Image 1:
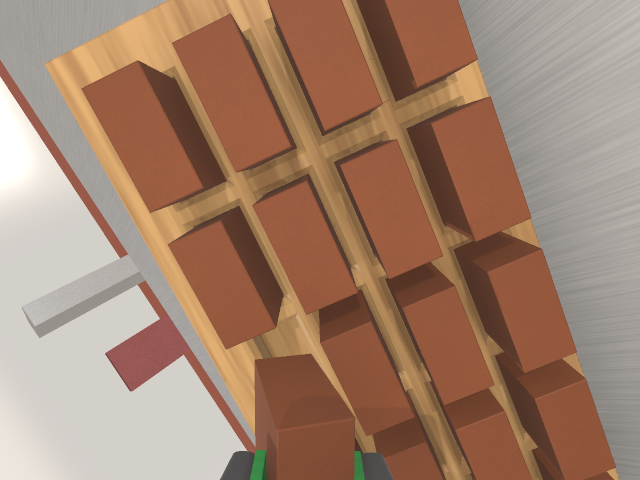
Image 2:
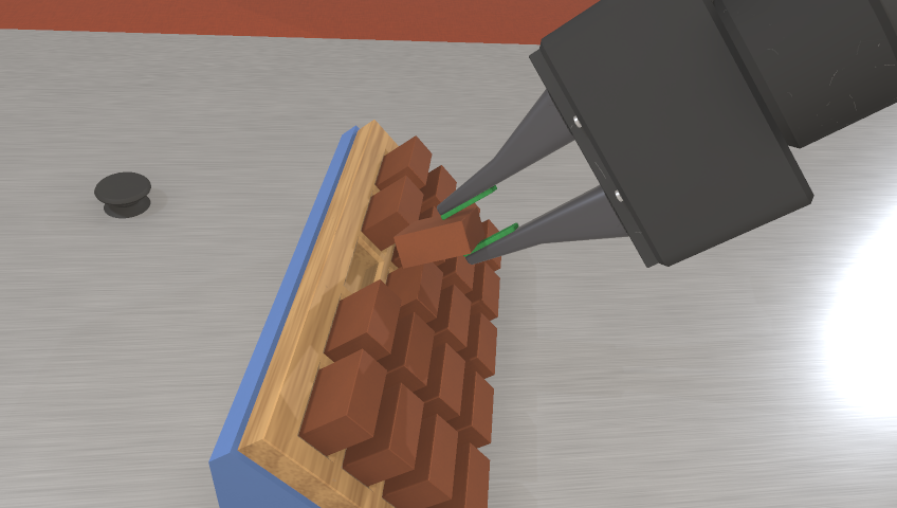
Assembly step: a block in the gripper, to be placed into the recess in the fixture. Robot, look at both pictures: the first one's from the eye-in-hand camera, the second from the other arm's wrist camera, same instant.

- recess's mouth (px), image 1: [294, 371]
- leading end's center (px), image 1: [283, 414]
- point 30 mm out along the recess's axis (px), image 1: [288, 433]
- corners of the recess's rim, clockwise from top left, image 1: [250, 339], [295, 319], [336, 401], [293, 419]
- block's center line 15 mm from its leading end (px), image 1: [295, 448]
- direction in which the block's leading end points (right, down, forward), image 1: [-0.28, -0.10, 0.95]
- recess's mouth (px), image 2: [365, 272]
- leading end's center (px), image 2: [408, 244]
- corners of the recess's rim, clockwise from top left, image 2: [360, 240], [381, 261], [369, 306], [346, 285]
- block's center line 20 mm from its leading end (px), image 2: [448, 234]
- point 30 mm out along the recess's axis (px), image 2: [412, 246]
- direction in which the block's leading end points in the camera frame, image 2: [-0.93, 0.21, 0.30]
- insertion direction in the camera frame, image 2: [-0.79, 0.42, 0.45]
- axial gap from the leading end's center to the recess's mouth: 26.9 mm
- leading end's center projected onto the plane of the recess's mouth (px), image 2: [366, 267]
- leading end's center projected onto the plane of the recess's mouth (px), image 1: [289, 361]
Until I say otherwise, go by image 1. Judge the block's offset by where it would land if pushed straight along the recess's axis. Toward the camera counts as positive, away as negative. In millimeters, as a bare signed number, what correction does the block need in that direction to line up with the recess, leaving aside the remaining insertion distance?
-3.2
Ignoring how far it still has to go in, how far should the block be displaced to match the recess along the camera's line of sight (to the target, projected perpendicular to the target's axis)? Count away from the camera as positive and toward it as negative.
+3.2 mm
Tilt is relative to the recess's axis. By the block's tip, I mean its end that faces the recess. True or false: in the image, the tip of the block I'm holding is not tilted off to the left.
False
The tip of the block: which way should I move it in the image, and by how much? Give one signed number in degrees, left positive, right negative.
-14.6°
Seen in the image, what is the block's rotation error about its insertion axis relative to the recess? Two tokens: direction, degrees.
clockwise 25.7
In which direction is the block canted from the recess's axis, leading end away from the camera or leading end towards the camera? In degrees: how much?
8.2 degrees away
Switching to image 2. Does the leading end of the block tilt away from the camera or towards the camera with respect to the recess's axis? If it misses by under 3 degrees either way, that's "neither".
towards
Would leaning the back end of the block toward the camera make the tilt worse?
No
